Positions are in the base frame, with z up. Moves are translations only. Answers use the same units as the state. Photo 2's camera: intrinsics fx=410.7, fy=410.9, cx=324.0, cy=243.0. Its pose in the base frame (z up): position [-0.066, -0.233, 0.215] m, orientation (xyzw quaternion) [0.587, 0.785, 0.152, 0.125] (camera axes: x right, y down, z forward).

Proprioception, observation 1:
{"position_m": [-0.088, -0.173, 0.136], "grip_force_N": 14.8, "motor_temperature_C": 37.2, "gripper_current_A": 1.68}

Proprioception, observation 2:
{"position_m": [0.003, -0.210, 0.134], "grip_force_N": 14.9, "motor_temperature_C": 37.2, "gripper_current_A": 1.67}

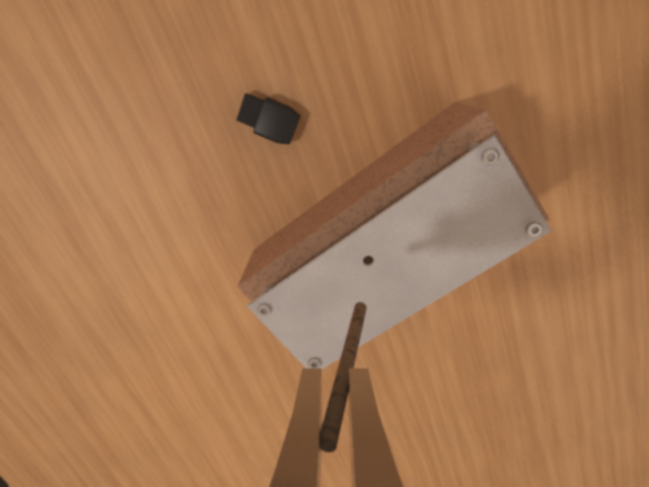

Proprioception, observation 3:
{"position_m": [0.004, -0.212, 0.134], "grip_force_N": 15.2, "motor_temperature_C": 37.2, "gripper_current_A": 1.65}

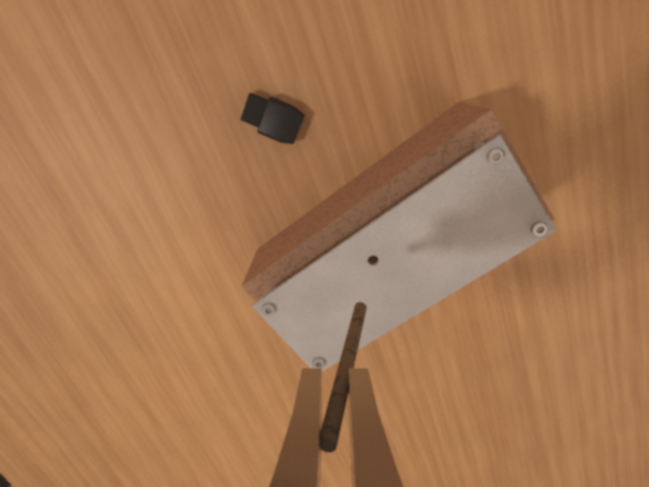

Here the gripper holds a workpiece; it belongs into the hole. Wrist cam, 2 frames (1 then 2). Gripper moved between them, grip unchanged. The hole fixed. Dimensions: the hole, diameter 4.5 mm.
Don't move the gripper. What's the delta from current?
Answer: [0.000, 0.000, 0.000]

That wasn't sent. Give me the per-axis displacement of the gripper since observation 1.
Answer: [0.092, -0.039, -0.002]
